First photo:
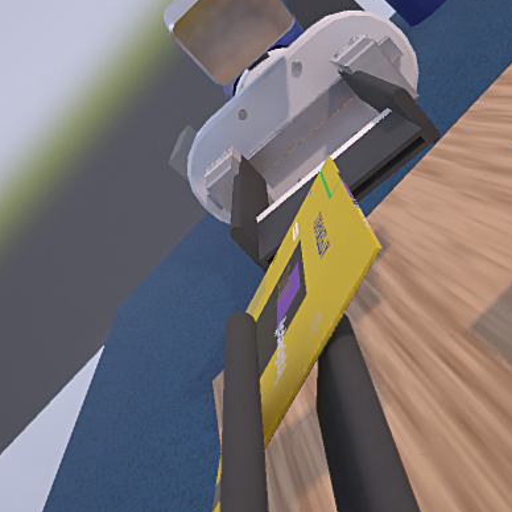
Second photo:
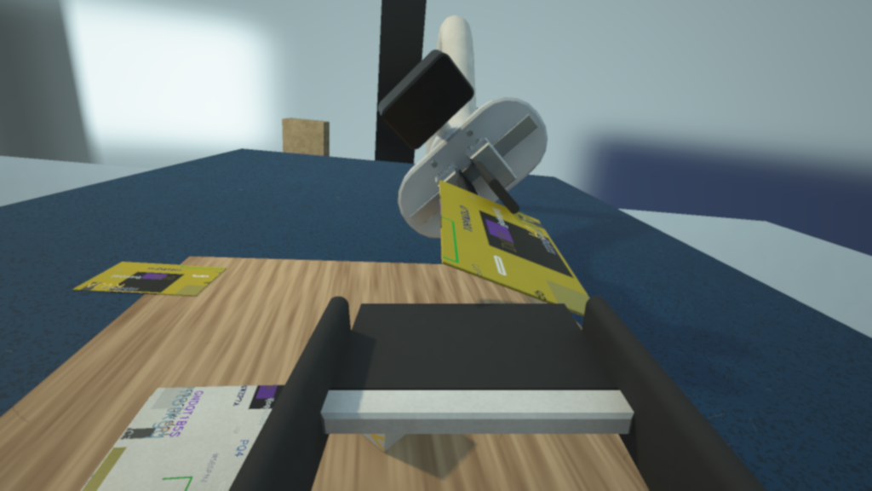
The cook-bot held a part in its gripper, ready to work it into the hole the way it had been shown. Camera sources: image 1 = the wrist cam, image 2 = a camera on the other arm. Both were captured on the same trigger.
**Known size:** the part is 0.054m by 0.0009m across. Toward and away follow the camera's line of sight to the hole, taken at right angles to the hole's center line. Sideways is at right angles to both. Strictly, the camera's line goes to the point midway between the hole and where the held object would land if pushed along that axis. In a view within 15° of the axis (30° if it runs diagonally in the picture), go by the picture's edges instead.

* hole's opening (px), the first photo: (343, 203)
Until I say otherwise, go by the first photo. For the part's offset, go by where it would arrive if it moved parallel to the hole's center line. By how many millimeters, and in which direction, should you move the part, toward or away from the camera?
4 mm toward the camera
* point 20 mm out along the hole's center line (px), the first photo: (355, 225)
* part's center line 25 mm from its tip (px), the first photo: (285, 270)
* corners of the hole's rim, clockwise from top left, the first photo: (266, 260), (419, 136), (424, 142), (271, 265)
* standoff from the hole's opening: 4 mm
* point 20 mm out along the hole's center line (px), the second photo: (458, 281)
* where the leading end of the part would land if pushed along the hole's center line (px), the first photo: (283, 237)
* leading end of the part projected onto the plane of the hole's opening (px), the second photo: (529, 300)
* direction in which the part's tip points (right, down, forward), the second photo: [0.00, 0.42, -0.91]
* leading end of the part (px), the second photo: (526, 294)
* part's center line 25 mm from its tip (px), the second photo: (511, 256)
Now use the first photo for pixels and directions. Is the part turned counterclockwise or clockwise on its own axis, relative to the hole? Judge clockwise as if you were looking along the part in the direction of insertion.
counterclockwise
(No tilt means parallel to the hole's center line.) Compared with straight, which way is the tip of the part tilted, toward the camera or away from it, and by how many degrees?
Away from the camera, 5°
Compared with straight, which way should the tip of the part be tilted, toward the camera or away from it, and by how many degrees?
Toward the camera, 5°
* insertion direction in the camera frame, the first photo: [0.04, -0.31, 0.95]
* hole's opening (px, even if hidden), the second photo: (462, 311)
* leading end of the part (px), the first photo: (284, 241)
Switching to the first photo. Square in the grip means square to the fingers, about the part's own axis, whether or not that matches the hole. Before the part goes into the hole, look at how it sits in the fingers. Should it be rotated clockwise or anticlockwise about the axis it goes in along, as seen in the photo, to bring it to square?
It should be rotated anticlockwise.
